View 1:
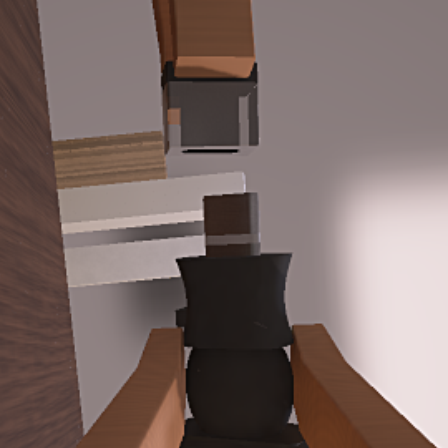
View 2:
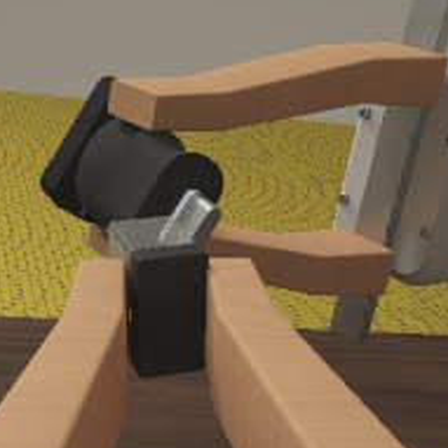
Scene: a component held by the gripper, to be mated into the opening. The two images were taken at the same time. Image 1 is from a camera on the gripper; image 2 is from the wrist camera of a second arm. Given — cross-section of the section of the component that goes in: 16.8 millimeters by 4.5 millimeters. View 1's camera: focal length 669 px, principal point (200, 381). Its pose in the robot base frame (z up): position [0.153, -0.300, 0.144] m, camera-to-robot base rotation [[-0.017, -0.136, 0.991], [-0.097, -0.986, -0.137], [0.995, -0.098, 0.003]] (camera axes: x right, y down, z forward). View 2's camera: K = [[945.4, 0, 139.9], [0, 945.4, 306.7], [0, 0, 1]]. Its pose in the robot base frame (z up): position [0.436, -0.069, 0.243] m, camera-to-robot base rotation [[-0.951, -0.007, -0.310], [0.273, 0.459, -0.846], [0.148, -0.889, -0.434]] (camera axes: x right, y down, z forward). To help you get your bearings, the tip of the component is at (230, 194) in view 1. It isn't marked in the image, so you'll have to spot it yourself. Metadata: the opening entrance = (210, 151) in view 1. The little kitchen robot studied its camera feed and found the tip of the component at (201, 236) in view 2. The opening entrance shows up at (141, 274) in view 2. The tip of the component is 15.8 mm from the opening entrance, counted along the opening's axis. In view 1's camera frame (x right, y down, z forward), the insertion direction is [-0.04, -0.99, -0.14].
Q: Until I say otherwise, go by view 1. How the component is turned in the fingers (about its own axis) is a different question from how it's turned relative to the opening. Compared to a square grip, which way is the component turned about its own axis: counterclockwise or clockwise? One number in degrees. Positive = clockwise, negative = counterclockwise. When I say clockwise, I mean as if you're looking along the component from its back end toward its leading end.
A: -24.3
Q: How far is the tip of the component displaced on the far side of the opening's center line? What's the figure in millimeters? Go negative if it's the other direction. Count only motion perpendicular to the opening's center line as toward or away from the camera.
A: -19.7
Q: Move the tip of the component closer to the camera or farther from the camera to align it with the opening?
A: Farther
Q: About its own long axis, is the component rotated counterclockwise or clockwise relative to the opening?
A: Counterclockwise
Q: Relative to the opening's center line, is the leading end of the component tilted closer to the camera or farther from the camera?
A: Closer
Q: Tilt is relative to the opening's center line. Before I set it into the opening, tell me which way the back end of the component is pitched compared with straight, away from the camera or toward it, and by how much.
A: Away from the camera by 5.4°
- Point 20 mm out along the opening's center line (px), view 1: (213, 217)
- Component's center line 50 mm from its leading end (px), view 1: (237, 366)
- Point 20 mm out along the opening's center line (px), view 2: (118, 244)
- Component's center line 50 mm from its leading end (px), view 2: (130, 175)
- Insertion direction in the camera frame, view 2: [0.28, 0.41, -0.87]
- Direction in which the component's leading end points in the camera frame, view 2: [0.37, 0.42, -0.83]
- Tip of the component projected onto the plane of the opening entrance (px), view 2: (223, 259)
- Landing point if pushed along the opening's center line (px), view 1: (228, 136)
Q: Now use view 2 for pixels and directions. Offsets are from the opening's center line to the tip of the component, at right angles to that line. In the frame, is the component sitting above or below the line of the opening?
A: Above
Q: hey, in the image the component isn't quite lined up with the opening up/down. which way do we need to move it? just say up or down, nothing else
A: down
